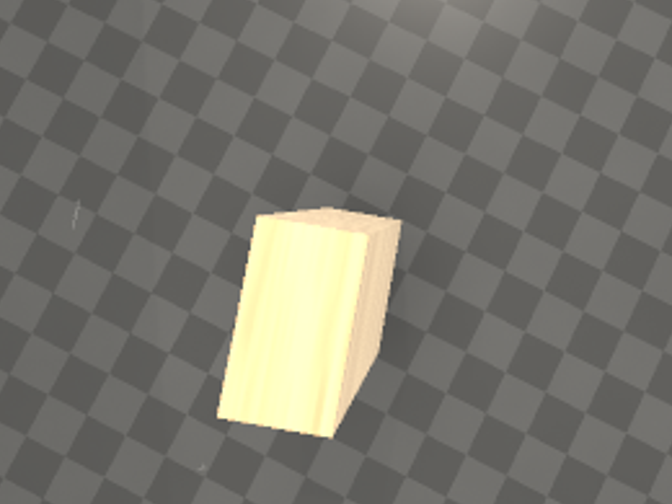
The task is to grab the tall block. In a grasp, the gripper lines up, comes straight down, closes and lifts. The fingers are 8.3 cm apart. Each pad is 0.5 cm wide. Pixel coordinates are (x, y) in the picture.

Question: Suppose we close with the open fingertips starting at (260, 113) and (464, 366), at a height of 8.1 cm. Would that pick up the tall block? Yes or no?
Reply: No
